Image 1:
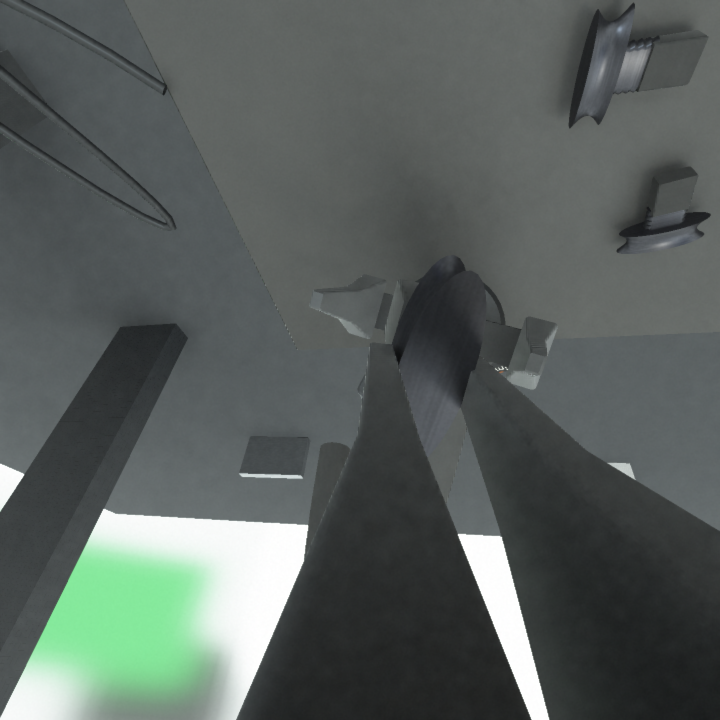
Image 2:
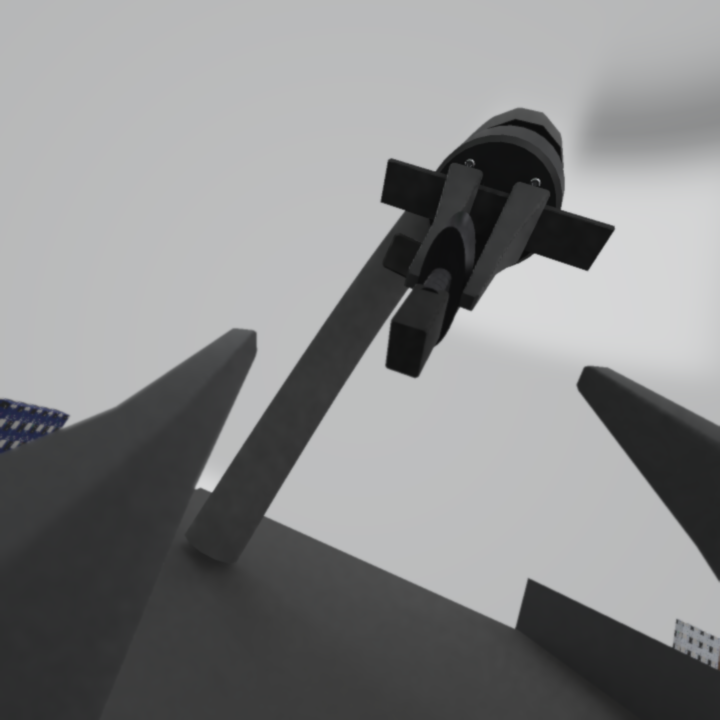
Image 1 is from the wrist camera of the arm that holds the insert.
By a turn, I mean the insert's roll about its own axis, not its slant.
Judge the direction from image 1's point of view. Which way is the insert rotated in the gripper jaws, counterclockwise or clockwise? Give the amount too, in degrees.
clockwise, 6 degrees
